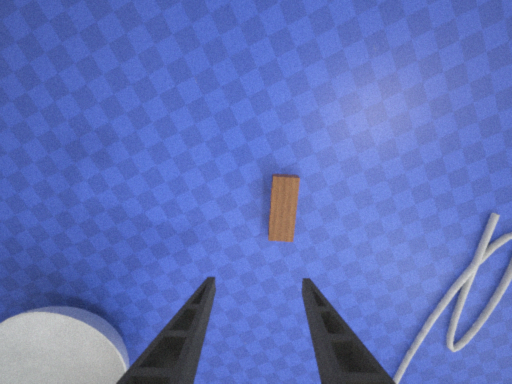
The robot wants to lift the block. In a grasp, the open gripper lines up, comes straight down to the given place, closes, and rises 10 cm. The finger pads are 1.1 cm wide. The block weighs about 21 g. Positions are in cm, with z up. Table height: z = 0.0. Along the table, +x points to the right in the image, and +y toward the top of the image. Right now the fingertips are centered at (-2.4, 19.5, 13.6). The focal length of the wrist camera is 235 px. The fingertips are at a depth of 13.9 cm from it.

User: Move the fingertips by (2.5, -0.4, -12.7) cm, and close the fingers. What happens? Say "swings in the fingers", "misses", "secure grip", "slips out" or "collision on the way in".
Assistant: secure grip
